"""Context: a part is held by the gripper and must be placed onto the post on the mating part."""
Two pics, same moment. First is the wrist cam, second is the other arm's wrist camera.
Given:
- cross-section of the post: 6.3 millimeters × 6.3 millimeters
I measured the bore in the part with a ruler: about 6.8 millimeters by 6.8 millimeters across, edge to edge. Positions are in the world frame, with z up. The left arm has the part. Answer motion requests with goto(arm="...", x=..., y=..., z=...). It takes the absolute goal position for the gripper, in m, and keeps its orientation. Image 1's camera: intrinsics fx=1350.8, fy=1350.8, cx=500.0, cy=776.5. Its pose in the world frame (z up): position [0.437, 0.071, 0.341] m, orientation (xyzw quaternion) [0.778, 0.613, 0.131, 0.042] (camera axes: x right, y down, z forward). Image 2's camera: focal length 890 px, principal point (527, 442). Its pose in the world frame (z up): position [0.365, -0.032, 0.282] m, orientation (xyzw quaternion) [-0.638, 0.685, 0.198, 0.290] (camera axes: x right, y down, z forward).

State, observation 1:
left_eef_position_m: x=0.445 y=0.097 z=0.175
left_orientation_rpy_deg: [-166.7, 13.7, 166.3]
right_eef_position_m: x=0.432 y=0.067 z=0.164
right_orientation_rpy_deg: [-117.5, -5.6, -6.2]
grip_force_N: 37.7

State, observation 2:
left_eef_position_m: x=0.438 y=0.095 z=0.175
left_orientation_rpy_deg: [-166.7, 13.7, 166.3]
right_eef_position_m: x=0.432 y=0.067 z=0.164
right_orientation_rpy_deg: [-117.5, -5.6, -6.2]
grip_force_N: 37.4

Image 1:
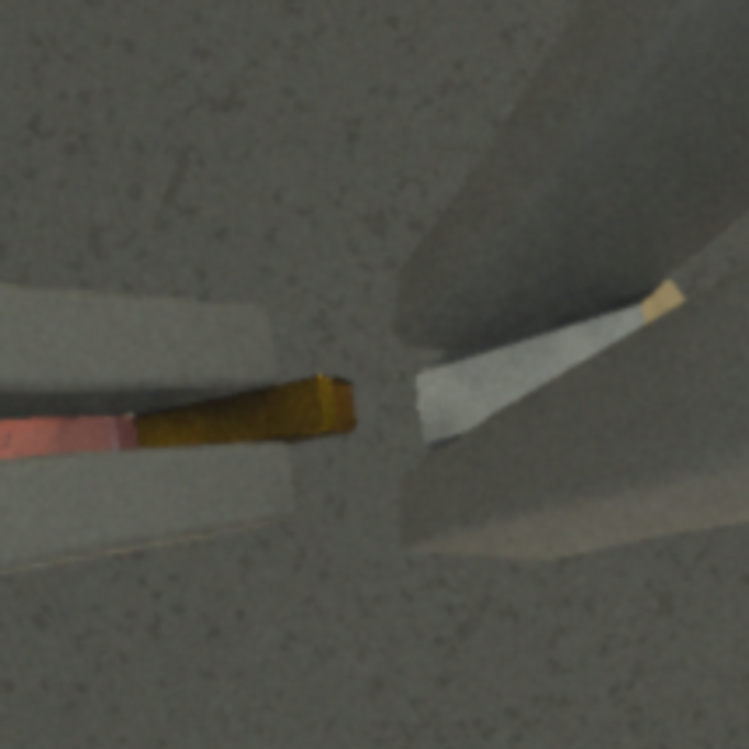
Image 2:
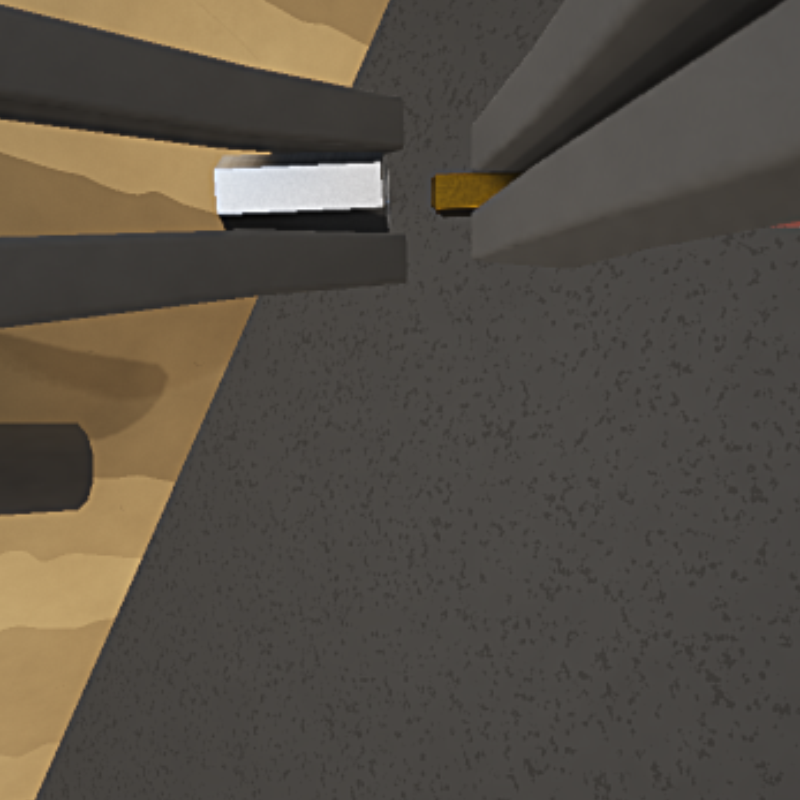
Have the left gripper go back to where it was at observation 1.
goto(arm="left", x=0.445, y=0.097, z=0.175)
